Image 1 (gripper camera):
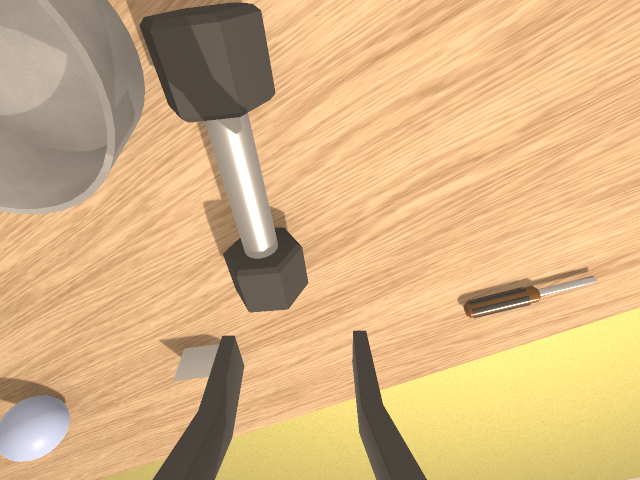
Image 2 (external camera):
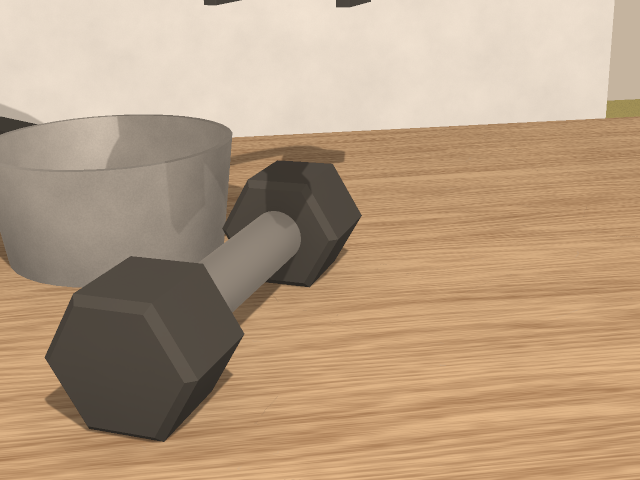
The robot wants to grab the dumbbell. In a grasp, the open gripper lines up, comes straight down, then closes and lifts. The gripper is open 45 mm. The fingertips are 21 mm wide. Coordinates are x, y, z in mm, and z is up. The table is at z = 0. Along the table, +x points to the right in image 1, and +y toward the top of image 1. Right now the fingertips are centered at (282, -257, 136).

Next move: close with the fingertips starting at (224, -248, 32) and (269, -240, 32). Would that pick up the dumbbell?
No.
